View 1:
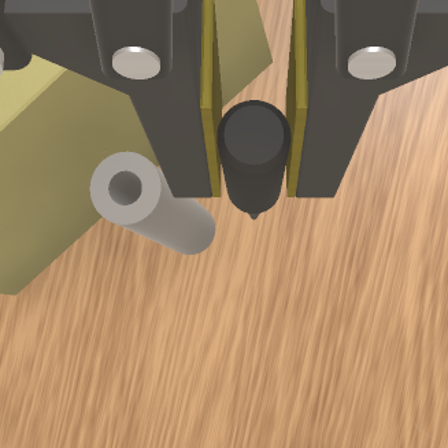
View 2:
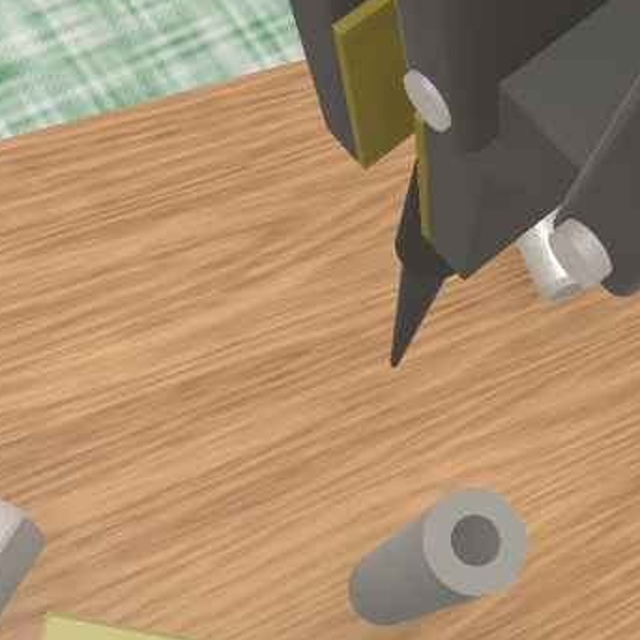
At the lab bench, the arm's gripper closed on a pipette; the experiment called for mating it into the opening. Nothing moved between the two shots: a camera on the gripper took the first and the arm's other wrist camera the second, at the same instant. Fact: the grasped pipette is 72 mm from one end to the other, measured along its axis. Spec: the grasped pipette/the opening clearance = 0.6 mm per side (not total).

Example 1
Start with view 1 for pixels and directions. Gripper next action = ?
Tilt the pipette's back end 7 deg left, pivoting on its tip. Shift the pipette 31 mm left and 7 mm up in the image. Then slide it straight in.
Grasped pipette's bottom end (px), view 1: (253, 216)
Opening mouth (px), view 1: (125, 188)
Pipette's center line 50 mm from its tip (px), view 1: (253, 171)
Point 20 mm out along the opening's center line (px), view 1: (96, 169)
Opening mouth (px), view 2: (475, 540)
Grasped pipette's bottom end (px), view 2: (394, 363)
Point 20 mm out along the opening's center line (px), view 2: (516, 519)
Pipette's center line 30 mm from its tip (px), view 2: (423, 272)
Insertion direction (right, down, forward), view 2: [-0.26, 0.30, 0.92]
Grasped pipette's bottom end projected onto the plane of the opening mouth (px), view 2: (393, 363)
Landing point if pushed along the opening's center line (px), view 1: (254, 217)
